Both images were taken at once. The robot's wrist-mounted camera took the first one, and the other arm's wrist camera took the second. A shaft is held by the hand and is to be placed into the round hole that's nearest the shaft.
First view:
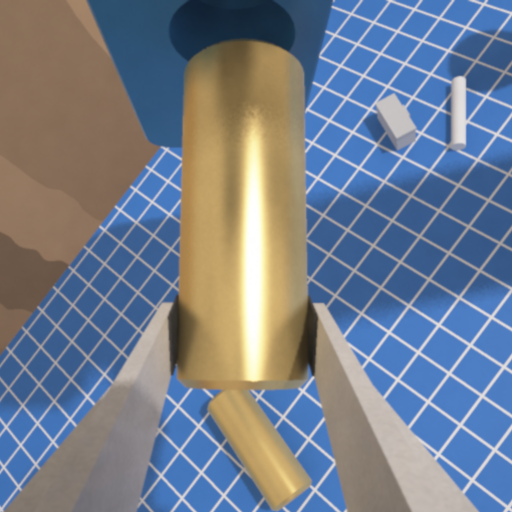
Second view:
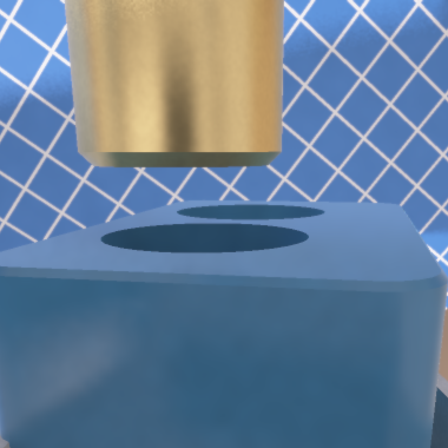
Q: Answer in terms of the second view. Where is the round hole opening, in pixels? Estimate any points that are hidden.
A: [205, 235]
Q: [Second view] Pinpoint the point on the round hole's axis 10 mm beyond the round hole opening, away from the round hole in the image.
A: [204, 172]
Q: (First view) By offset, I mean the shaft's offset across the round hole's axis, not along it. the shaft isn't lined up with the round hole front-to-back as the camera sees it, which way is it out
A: forward, toward the camera
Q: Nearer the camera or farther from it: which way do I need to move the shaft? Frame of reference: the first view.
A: Farther from it.
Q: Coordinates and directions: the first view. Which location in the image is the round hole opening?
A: [232, 37]
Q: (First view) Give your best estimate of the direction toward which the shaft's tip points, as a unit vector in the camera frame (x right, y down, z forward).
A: [0.00, -0.99, 0.15]
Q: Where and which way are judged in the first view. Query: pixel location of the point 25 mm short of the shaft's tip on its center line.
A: [243, 163]
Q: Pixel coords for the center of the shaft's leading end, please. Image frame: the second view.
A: [182, 165]
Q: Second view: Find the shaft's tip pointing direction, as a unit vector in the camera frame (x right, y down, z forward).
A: [0.00, 0.95, 0.31]
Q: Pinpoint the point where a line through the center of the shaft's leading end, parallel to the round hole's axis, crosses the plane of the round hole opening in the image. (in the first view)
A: [244, 34]
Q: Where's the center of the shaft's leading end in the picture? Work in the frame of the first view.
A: [244, 72]
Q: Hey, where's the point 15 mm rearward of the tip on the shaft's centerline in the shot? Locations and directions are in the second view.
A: [178, 59]
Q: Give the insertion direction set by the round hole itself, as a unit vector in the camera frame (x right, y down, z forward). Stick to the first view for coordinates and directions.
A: [0.00, -0.99, 0.15]
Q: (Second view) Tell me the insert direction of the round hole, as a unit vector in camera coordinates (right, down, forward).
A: [0.00, 0.95, 0.31]
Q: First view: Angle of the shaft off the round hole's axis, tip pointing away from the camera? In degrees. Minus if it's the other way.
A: 0
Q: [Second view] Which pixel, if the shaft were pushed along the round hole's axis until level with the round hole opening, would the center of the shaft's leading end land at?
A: [184, 236]
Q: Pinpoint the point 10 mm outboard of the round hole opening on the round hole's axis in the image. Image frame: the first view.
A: [231, 71]
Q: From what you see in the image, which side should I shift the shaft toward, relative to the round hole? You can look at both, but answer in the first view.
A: The left
